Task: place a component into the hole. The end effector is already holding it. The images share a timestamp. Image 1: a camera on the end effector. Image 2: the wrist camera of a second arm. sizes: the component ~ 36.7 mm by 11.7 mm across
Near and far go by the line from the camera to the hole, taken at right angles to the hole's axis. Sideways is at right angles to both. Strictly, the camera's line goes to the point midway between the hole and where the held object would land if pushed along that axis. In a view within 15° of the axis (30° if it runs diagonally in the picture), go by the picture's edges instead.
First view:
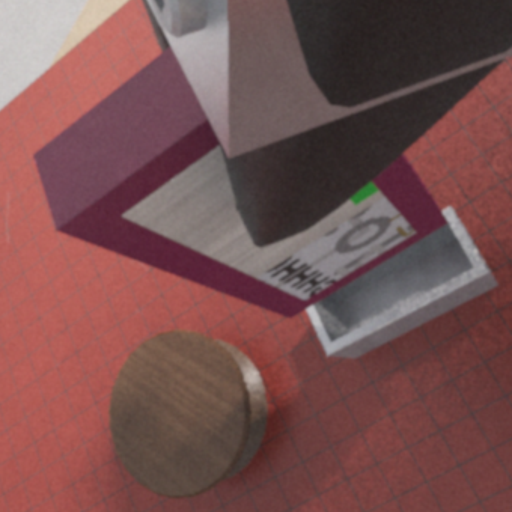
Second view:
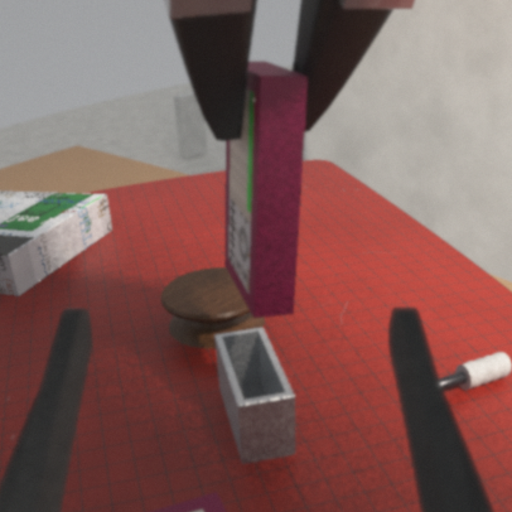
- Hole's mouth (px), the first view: (387, 282)
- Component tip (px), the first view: (353, 248)
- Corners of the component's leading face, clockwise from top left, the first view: (268, 271), (419, 175), (449, 222), (290, 318)
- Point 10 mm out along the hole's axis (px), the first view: (376, 276)
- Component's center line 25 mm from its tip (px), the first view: (305, 211)
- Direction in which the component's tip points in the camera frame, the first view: [0.44, 0.24, 0.87]
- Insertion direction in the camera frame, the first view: [0.41, 0.17, 0.90]
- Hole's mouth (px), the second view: (251, 362)
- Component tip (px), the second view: (256, 288)
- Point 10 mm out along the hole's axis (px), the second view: (249, 336)
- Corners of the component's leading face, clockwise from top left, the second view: (224, 265), (259, 262), (293, 314), (253, 318)
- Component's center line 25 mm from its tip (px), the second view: (259, 211)
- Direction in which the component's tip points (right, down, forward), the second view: [-0.02, 0.84, 0.55]
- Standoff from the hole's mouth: 27.9 mm
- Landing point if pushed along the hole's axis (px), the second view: (260, 363)
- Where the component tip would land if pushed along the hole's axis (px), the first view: (387, 269)
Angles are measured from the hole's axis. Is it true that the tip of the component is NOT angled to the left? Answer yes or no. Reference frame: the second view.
no
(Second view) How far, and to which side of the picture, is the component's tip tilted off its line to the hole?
5° to the left
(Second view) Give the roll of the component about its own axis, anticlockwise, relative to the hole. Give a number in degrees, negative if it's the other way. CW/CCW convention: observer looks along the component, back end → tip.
3
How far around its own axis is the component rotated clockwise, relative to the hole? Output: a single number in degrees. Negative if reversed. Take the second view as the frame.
-3
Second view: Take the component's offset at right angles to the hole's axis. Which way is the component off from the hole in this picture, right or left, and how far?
Right, 3.0 mm
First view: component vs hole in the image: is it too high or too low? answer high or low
high
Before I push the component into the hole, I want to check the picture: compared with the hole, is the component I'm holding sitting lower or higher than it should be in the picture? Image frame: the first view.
higher
